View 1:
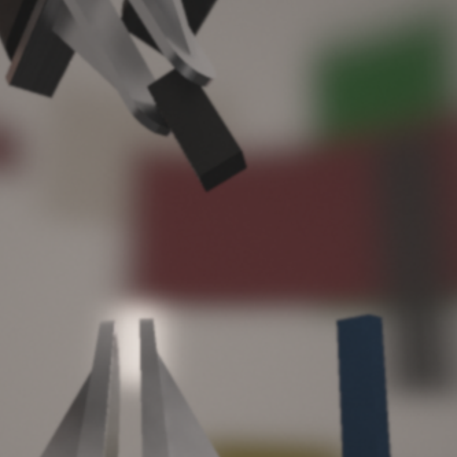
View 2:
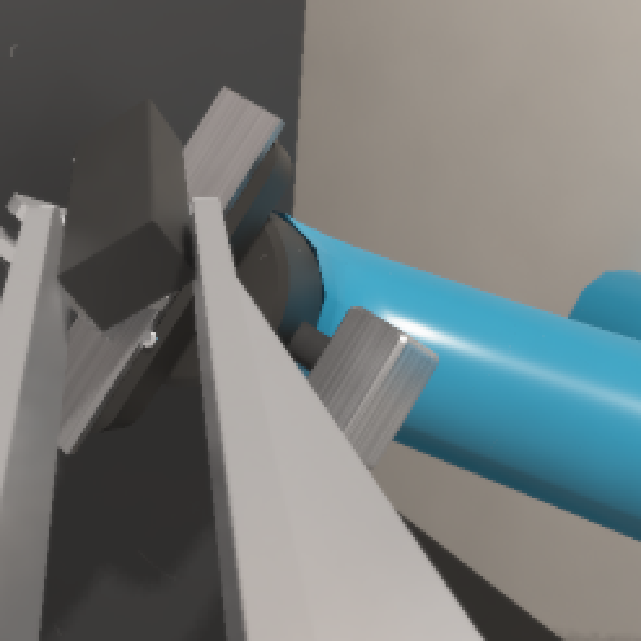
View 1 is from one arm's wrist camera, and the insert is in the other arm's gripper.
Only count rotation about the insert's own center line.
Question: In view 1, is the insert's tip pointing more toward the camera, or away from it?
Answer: Toward
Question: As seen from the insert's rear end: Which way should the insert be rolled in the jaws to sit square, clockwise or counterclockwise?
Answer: Clockwise
